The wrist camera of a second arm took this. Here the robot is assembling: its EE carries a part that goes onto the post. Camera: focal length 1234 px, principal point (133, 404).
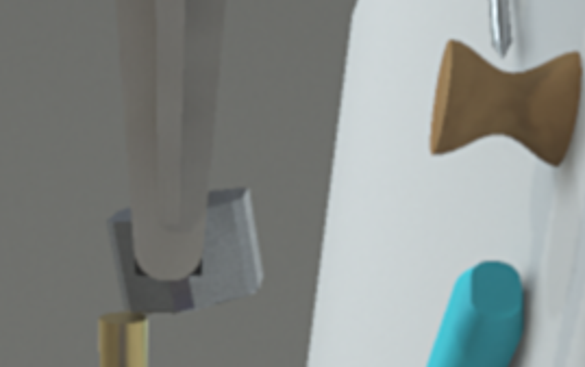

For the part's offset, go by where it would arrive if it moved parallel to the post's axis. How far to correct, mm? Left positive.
11.0 mm
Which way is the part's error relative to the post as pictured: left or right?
Right
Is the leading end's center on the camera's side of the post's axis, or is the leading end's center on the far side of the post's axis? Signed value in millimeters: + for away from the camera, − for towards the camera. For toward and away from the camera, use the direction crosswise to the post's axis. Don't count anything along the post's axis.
3.8
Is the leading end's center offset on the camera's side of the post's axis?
no
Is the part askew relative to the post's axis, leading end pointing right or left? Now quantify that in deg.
right, 11 degrees
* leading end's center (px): (194, 294)
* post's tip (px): (123, 317)
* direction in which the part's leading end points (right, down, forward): [0.19, 0.94, 0.28]
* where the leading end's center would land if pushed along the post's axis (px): (194, 312)
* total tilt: 11 degrees
